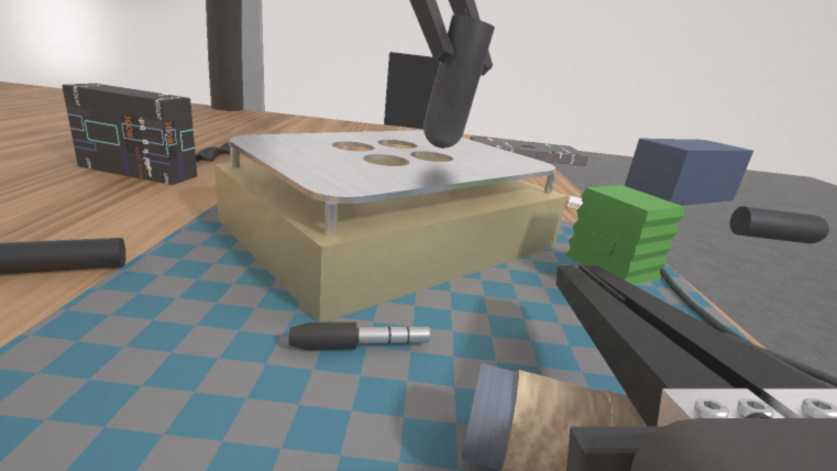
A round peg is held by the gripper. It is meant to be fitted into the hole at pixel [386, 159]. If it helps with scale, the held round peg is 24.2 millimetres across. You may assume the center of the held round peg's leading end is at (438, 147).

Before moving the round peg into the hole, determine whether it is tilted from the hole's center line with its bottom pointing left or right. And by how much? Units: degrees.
Left, 9°
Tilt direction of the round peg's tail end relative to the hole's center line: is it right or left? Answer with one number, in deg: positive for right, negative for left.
9
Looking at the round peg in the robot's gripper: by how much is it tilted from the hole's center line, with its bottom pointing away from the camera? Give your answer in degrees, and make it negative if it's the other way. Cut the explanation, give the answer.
-4
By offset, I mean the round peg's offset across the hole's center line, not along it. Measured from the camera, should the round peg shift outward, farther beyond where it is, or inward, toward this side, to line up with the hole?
Inward
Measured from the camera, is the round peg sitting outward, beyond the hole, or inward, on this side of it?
Outward
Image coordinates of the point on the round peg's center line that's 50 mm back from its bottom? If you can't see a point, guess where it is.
(462, 59)
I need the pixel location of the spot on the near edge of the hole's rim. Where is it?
(384, 165)
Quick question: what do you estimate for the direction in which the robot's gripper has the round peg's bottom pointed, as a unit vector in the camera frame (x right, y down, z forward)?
[-0.26, 0.91, 0.33]
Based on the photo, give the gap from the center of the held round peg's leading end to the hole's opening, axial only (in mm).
6.4 mm
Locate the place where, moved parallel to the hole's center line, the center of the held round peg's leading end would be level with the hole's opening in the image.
(436, 157)
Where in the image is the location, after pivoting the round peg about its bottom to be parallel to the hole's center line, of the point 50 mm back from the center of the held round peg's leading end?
(449, 56)
